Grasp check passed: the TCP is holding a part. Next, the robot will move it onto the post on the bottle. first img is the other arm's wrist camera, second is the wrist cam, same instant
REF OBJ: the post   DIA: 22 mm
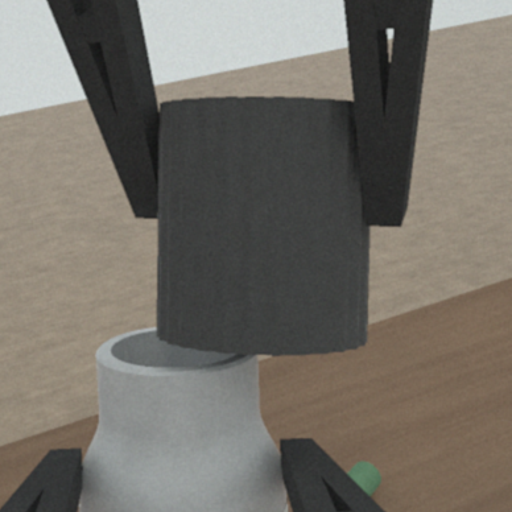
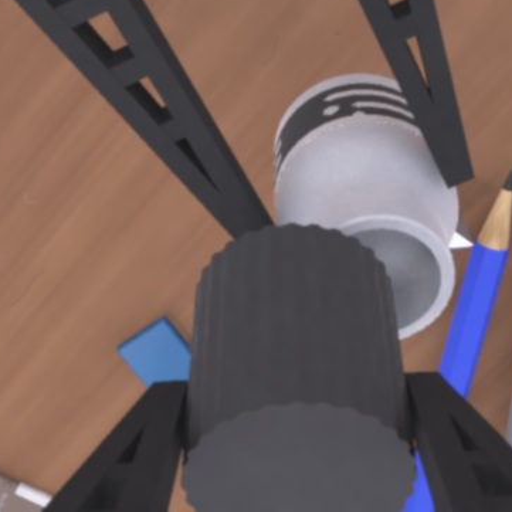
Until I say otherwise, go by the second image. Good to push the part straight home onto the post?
Not yet. Tilt the part's rear end 8° toward the camera, pivoting on its leading end. Move the part 11.8 mm right. Then guide it straight on.
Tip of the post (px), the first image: (176, 346)
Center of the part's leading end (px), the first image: (260, 337)
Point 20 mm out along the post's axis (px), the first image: (170, 201)
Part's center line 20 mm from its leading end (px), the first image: (263, 184)
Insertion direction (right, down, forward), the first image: [0.04, 0.98, 0.18]
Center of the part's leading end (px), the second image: (294, 298)
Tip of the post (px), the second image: (377, 282)
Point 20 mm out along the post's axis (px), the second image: (391, 376)
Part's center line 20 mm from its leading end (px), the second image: (297, 411)
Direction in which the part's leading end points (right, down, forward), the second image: [-0.04, -0.59, 0.81]
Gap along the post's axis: 2.1 mm
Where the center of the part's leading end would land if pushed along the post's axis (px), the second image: (293, 290)
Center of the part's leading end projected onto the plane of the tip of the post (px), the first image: (261, 352)
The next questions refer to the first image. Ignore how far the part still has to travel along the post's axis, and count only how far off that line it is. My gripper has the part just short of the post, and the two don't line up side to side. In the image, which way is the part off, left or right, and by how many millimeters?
Right, 11.3 mm
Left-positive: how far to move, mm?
11.3 mm
